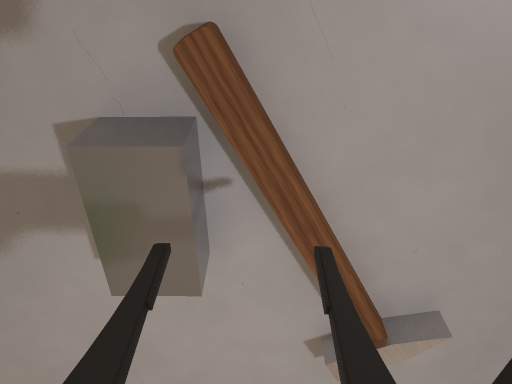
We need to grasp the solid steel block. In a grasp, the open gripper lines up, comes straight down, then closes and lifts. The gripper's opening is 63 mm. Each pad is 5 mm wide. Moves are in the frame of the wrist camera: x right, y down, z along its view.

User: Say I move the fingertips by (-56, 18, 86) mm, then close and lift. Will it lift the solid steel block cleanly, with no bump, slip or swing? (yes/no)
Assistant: no
